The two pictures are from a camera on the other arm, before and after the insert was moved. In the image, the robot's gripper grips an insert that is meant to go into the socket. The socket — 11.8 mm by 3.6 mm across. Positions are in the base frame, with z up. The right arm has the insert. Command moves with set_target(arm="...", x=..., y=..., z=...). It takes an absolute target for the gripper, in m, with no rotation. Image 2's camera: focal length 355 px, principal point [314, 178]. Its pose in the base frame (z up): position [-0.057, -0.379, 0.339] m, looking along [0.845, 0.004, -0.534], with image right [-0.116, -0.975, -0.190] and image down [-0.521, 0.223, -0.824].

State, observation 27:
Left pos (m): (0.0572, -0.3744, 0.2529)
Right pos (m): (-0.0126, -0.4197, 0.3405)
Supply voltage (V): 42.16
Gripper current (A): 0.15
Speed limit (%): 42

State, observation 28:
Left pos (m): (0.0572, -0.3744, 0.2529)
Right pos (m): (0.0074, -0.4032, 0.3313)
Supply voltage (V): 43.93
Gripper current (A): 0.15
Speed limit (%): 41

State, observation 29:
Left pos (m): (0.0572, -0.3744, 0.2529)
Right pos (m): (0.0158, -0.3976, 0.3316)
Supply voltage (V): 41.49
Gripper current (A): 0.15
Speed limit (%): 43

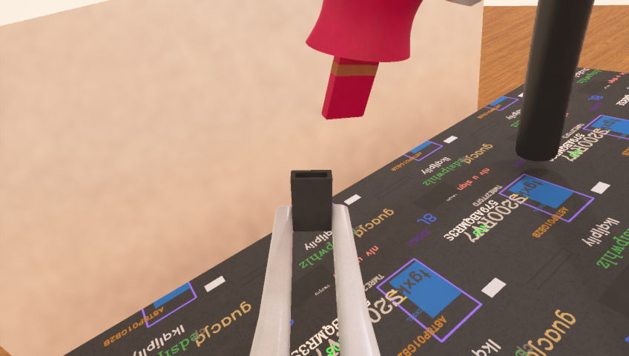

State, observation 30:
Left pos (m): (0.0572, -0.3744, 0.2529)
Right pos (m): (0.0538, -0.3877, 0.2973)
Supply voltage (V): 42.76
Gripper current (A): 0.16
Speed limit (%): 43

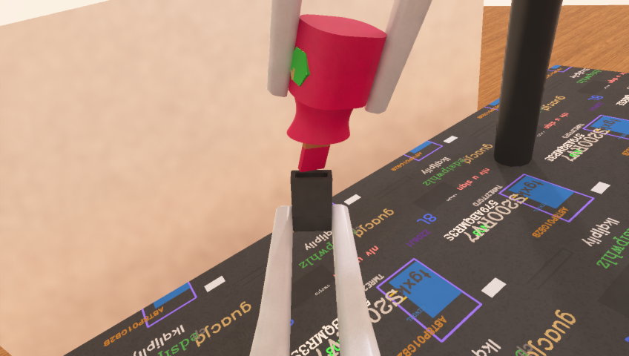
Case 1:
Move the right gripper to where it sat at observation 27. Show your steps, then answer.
Now at (0.0538, -0.3877, 0.2973)
Move by (-0.0664, -0.0320, 0.0432)
x: 0.0538 - 0.0664 = -0.0126
y: -0.3877 - 0.0320 = -0.4197
z: 0.2973 + 0.0432 = 0.3405
So: set_target(arm="right", x=-0.0126, y=-0.4197, z=0.3405)
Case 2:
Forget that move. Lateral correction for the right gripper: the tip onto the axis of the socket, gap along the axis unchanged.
set_target(arm="right", x=0.0520, y=-0.3875, z=0.2974)
